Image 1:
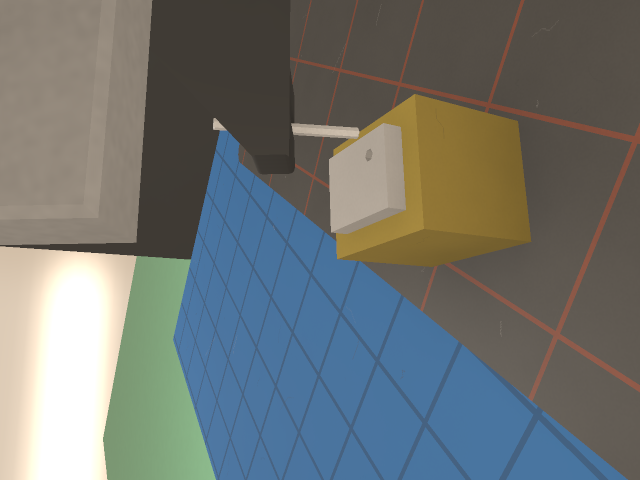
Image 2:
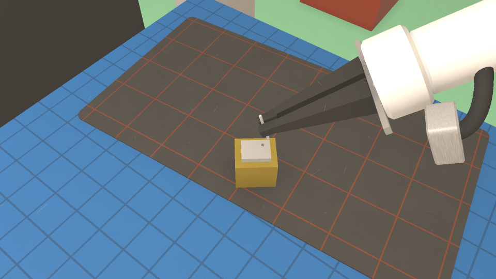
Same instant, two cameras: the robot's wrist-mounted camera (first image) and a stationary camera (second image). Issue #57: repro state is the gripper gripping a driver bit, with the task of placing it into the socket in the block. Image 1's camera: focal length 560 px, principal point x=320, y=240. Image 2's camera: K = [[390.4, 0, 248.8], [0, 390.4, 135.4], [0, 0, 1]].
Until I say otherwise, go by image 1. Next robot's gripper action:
Swing the driver bit's back end 7.2 deg toward the top of the picture and 12.5 deg to the near side, pivoting on its tip. Move the driver bit 6 mm toward the bottom of the picture and 4 mm to the far side. Then guide it straight in.

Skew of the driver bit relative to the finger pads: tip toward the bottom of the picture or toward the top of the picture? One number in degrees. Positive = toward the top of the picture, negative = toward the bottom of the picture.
1.9
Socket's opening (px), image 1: x=368, y=155
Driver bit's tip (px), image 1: x=357, y=133
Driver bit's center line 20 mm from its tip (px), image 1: x=290, y=128
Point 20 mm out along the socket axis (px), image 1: x=310, y=144
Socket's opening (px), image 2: x=262, y=144
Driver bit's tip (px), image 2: x=268, y=138
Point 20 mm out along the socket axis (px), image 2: x=263, y=133
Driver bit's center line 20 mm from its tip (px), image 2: x=264, y=127
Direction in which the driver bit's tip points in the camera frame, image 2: [0.23, 0.57, 0.79]
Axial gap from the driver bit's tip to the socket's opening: 7 mm
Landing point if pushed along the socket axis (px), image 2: x=267, y=142
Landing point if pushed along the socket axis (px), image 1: x=379, y=137

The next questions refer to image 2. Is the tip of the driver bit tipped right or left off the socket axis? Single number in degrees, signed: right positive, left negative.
14.1

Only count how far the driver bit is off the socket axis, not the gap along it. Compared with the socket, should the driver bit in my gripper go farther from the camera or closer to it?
It should go closer to the camera.
